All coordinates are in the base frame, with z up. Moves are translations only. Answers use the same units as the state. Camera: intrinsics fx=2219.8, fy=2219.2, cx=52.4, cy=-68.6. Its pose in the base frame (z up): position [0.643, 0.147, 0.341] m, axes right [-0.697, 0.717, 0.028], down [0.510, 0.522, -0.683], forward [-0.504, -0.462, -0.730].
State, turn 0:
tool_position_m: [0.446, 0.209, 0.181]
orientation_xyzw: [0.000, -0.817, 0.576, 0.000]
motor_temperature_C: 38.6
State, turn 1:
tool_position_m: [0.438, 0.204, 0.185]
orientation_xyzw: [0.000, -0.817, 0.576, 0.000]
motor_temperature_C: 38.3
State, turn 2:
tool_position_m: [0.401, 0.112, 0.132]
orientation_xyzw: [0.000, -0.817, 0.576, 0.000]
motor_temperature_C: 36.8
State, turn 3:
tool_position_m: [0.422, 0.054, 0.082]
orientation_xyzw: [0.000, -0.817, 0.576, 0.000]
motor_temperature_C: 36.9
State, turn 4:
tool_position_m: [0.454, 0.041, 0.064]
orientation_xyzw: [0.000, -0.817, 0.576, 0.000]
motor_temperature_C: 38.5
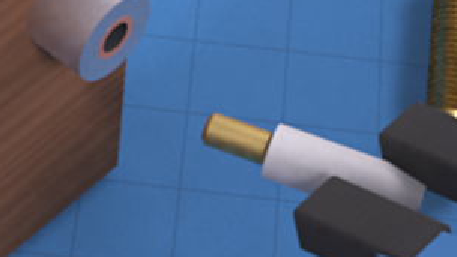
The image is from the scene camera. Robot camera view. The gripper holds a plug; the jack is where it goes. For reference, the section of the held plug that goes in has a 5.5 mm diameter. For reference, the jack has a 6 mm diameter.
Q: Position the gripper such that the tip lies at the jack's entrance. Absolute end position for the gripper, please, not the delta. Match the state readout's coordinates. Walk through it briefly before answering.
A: Now at [0.454, 0.041, 0.064]
Move by [-0.002, -0.022, 0.002]
x: 0.454 - 0.002 = 0.452
y: 0.041 - 0.022 = 0.019
z: 0.064 + 0.002 = 0.066
=> [0.452, 0.019, 0.066]
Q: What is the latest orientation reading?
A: [0.000, -0.817, 0.576, 0.000]
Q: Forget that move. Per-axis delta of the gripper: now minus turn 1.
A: [0.016, -0.163, -0.121]
